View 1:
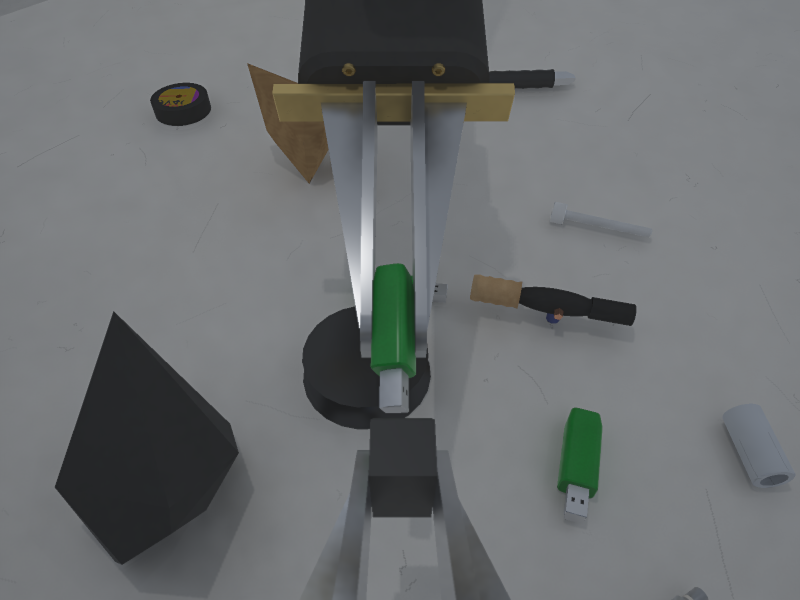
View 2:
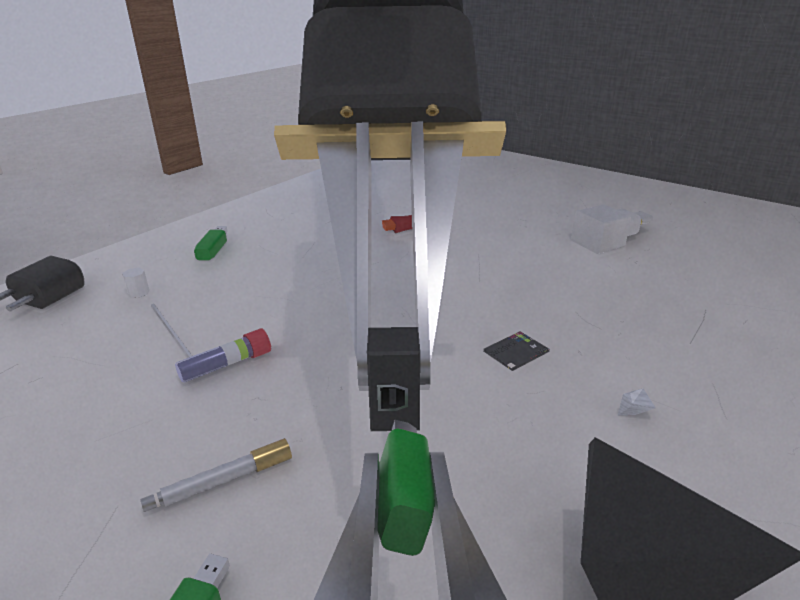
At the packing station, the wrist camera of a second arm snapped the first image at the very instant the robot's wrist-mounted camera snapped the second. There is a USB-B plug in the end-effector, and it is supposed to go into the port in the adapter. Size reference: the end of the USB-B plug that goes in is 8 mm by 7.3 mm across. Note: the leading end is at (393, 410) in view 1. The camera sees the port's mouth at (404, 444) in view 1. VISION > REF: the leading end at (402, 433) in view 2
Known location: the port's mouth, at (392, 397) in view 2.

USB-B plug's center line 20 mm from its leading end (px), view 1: (393, 348)
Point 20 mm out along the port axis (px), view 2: (393, 439)
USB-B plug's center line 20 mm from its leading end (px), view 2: (404, 467)
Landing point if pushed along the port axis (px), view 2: (401, 407)
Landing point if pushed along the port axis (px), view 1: (393, 450)

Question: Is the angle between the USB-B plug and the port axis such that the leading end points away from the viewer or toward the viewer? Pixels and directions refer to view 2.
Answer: Away

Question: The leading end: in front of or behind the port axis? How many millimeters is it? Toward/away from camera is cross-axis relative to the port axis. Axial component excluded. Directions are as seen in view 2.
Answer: 4.0 mm behind

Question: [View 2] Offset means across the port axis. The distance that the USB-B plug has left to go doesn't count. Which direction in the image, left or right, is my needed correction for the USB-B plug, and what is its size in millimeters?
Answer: Left, 3.0 mm

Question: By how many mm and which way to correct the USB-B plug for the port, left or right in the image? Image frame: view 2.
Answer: 3.0 mm left

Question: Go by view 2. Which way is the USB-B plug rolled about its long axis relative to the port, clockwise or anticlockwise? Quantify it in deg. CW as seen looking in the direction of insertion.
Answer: 17° clockwise

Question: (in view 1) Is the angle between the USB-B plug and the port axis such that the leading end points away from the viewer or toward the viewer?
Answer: Away

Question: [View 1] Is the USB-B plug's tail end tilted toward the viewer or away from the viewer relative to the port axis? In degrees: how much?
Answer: 13° toward
